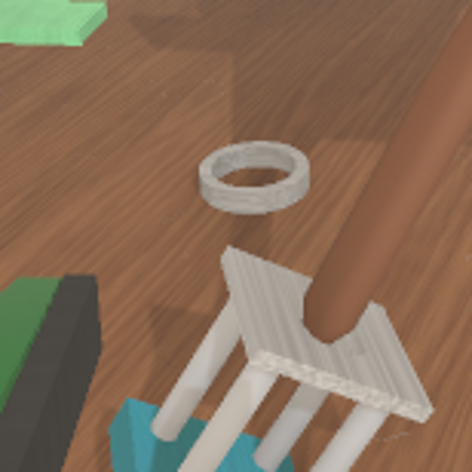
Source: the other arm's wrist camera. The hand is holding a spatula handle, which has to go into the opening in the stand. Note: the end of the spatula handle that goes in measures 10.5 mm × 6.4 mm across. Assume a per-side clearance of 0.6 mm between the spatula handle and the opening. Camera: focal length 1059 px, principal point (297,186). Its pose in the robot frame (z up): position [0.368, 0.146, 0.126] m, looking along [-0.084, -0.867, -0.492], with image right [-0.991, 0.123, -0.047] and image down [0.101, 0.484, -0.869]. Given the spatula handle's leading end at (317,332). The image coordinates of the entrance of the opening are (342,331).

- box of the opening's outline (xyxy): [319, 309, 366, 355]

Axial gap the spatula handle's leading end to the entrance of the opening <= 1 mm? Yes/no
yes
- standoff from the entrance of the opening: 0.0004 m
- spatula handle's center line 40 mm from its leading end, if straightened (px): (459,120)
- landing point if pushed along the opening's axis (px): (316,333)

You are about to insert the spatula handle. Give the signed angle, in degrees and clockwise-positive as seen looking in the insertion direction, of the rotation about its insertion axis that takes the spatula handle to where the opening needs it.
+17°

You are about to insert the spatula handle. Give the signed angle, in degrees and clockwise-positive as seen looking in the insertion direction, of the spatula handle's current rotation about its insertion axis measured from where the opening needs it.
-17°

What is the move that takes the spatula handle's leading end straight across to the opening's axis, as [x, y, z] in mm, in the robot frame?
[-4.8, -4.2, -3.4]

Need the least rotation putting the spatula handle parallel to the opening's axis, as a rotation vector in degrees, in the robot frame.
[-3, -3, -2]

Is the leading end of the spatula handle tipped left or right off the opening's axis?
right

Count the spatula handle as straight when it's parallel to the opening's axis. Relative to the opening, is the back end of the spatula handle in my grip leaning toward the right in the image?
No

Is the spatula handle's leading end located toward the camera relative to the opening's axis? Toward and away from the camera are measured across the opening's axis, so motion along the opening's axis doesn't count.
yes

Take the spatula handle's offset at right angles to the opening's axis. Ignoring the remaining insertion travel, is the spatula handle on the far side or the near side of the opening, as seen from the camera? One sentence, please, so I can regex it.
It is on the near side.

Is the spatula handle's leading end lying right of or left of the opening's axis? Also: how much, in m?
left, 0.0033 m

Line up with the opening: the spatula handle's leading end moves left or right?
right

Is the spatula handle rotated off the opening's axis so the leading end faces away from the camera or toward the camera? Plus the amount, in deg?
toward, 2 degrees

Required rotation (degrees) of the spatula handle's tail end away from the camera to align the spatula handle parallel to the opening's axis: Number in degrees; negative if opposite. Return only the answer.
-2
